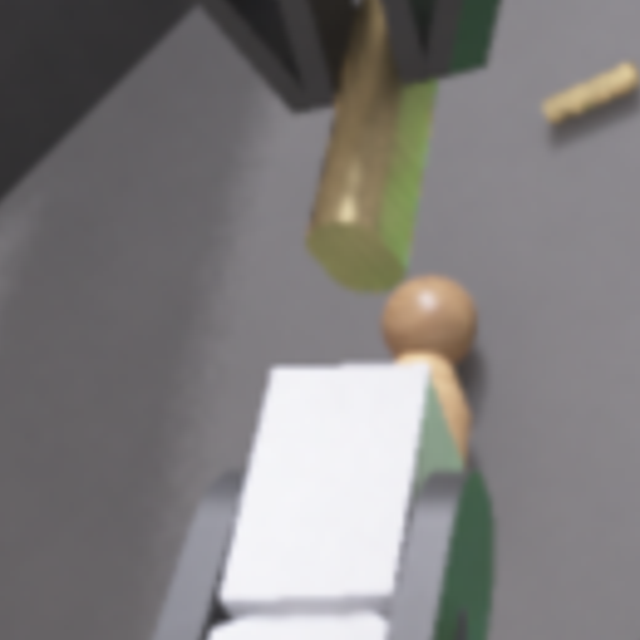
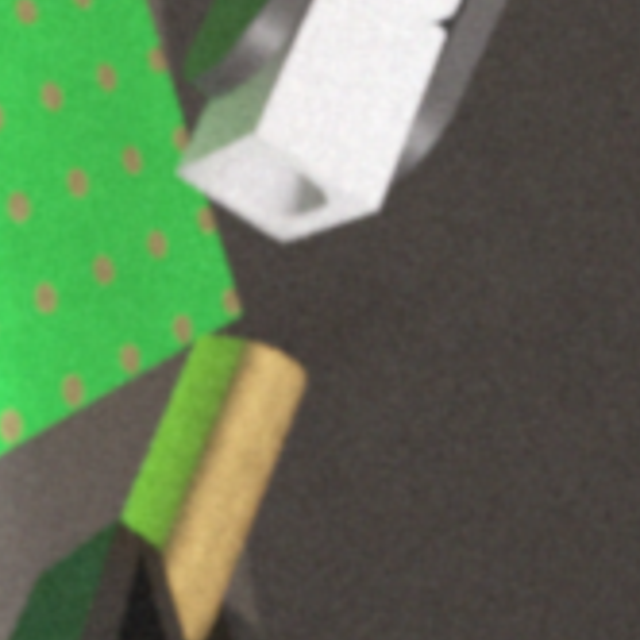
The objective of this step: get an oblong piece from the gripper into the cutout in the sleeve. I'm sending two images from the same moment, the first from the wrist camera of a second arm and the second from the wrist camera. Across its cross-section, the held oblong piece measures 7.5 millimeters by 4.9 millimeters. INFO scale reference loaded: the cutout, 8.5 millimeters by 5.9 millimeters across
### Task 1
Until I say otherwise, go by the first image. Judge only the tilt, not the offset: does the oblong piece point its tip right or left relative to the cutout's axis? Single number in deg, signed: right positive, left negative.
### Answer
0

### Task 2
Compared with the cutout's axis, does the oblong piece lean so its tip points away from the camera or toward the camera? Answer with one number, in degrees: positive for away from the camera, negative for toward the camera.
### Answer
-2

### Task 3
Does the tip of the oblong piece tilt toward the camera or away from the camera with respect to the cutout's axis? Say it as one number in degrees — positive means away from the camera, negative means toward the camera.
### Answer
-2

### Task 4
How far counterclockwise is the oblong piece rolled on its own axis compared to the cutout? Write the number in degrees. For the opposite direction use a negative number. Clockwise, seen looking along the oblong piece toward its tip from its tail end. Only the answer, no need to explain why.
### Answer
-19

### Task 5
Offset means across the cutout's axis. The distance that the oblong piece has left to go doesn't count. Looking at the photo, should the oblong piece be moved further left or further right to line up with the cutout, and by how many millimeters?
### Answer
Further right, 2.8 mm

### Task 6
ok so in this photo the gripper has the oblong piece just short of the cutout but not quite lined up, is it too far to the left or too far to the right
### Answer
too far to the left
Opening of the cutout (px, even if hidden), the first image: [373, 420]
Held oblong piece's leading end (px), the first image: [356, 258]
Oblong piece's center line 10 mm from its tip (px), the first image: [378, 144]
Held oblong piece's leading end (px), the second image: [250, 358]
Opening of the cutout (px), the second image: [270, 189]
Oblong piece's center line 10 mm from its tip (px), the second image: [188, 512]
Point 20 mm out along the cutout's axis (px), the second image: [149, 471]
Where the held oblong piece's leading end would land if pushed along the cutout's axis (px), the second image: [313, 206]
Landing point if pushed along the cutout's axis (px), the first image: [325, 409]

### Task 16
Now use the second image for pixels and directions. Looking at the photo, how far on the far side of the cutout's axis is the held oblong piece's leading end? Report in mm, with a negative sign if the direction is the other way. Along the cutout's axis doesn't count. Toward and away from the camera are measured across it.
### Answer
-0.3
